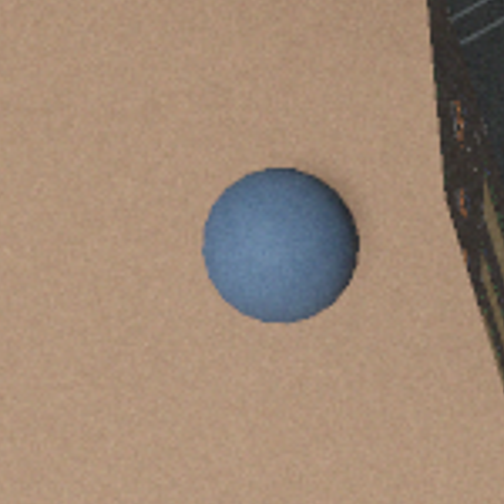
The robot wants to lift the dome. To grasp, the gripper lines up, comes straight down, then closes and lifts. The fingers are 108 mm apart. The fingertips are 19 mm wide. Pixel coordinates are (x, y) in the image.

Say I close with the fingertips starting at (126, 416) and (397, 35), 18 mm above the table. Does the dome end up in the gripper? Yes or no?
No
